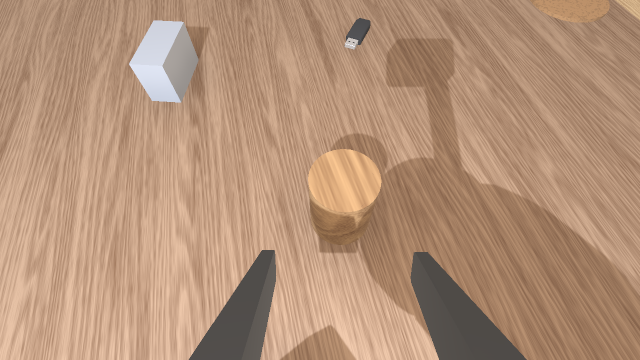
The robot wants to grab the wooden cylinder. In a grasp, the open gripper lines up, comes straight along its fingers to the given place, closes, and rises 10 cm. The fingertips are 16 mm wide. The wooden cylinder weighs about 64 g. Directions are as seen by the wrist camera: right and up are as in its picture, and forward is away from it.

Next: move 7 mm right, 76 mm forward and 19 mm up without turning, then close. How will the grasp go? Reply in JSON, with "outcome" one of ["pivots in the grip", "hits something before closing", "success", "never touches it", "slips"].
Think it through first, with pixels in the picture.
Open fingertips: (301, 206) and (390, 207)
Their height above the table: 41 mm
Way in: clear.
The fingers overlap it by 22 mm from their tips.
Width at the pads: 45 mm
Once gripped, the pads press on it about 15° from head-on.
Weight: about 64 g
Center of mass: (341, 199)
The pads can hold that.
Answer: {"outcome": "success"}

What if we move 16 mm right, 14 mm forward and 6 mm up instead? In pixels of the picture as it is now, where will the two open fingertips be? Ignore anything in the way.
(312, 244) and (436, 246)

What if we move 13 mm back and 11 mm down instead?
(271, 299) and (421, 301)

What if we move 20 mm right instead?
(319, 263) and (455, 265)
